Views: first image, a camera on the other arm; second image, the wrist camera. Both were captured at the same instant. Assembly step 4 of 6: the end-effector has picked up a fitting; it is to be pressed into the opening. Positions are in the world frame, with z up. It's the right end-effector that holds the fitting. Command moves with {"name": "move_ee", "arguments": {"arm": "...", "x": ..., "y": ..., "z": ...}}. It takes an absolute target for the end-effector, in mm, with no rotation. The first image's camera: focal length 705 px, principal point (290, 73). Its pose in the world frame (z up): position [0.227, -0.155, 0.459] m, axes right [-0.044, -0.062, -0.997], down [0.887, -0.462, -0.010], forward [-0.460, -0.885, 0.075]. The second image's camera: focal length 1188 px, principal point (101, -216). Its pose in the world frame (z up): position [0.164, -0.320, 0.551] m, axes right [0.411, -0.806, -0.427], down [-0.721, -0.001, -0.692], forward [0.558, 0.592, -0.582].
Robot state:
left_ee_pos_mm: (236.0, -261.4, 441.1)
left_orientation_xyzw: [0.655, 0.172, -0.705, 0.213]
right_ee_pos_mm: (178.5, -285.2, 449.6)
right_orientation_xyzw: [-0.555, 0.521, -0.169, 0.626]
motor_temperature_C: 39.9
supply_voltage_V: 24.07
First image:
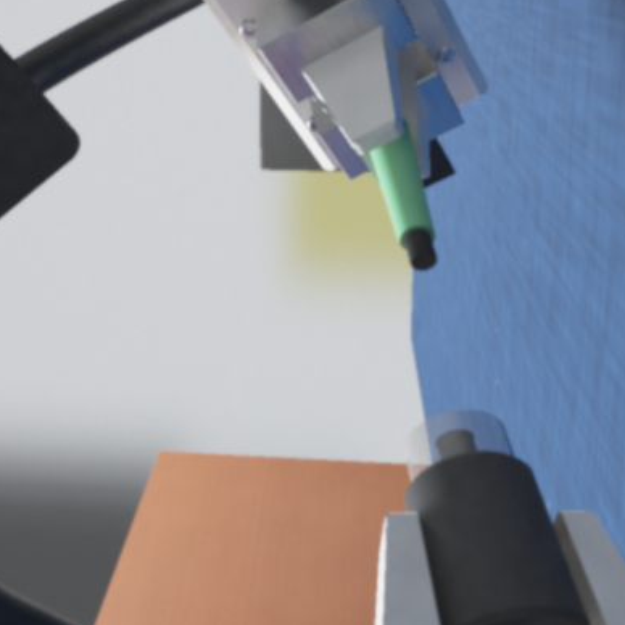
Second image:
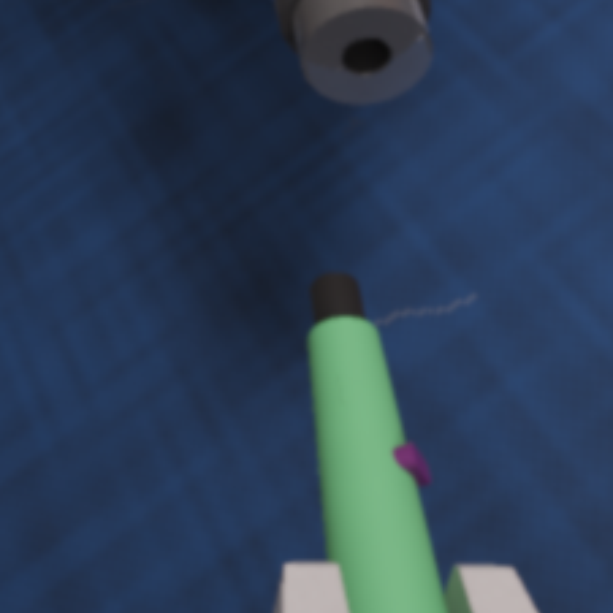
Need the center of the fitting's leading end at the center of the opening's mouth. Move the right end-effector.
{"name": "move_ee", "arguments": {"arm": "right", "x": 204.3, "y": -279.7, "z": 447.0}}
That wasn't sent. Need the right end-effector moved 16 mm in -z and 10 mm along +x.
{"name": "move_ee", "arguments": {"arm": "right", "x": 188.5, "y": -285.2, "z": 433.6}}
